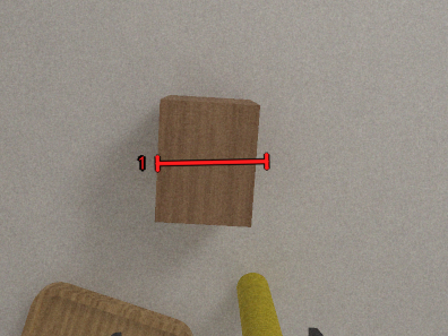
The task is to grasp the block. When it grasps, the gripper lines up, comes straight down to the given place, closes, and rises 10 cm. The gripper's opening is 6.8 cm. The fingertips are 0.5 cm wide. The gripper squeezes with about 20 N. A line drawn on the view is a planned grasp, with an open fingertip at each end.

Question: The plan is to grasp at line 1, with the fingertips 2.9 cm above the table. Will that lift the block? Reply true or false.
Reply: true
